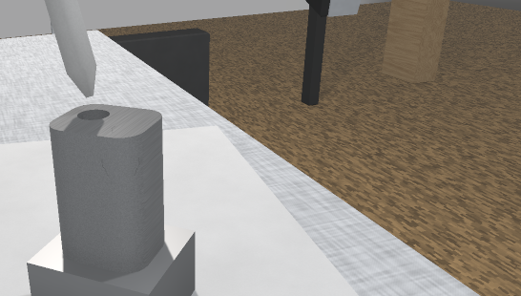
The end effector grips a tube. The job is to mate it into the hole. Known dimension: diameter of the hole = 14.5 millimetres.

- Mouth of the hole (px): (93, 114)
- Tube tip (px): (89, 96)
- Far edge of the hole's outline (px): (93, 109)
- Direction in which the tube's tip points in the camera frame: [0.28, 0.95, 0.13]
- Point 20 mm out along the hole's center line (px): (90, 70)
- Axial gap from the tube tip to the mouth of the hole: 6.7 mm
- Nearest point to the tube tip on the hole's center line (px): (92, 100)
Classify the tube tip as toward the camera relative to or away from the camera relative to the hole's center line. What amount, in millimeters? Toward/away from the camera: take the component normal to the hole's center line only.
Away, 5.5 mm
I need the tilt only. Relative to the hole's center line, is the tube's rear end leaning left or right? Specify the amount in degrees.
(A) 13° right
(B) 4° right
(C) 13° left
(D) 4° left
C
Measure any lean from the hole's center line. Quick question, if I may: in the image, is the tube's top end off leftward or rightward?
It is off 13° leftward.
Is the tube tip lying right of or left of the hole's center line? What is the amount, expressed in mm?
Left, 1.0 mm
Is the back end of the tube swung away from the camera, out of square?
Yes
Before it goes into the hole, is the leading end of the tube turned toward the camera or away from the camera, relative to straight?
toward
